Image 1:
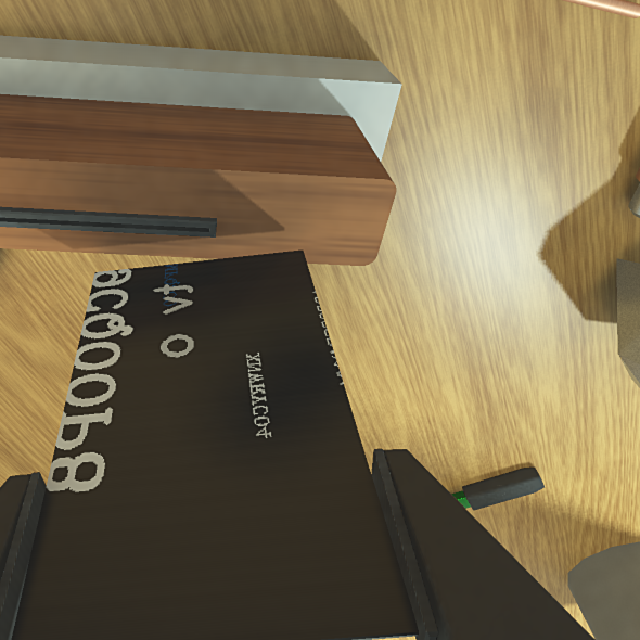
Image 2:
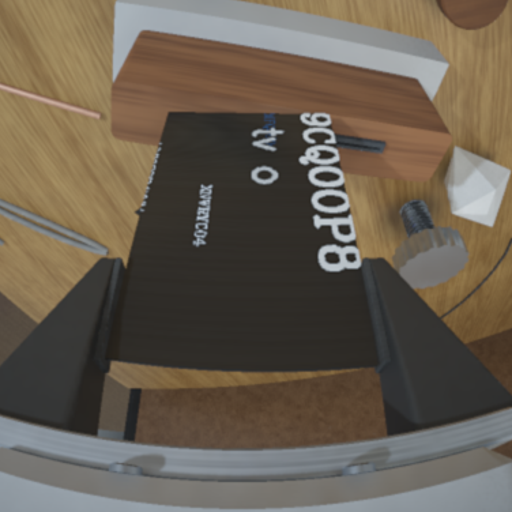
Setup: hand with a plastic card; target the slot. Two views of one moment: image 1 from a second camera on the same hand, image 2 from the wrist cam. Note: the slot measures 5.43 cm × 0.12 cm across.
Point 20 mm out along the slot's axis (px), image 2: [319, 178]
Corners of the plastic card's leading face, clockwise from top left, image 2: [172, 111], [324, 113], [324, 115], [172, 113]
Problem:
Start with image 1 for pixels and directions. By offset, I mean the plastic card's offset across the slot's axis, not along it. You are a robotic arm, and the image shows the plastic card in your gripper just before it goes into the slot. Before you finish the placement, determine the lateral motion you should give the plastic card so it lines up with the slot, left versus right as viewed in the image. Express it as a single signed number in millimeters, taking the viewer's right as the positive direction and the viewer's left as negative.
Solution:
-25 mm
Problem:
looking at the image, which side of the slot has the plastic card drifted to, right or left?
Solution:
right
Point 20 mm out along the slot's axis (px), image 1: [88, 272]
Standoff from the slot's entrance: 2 mm
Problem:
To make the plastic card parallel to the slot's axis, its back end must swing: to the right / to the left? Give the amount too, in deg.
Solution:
Left, 1 degree
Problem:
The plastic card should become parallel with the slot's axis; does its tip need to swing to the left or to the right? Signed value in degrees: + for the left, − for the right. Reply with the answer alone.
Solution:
-1
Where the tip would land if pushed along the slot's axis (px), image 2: [248, 109]
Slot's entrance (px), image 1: [101, 224]
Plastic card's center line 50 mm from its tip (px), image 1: [203, 422]
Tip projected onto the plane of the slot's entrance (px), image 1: [198, 256]
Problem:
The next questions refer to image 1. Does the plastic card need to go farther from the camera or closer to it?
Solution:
Closer to the camera, by 6 mm.
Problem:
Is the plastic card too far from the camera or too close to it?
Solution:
Too far from the camera, by 6 mm.
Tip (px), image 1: [198, 262]
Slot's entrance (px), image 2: [312, 139]
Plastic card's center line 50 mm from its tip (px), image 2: [245, 232]
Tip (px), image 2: [248, 113]
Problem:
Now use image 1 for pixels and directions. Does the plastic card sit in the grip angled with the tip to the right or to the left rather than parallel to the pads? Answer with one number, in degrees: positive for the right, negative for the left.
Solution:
-2
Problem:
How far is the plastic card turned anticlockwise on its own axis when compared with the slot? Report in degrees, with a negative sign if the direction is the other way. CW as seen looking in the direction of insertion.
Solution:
+10
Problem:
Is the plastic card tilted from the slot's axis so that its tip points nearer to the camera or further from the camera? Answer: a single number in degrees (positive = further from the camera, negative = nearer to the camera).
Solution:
0
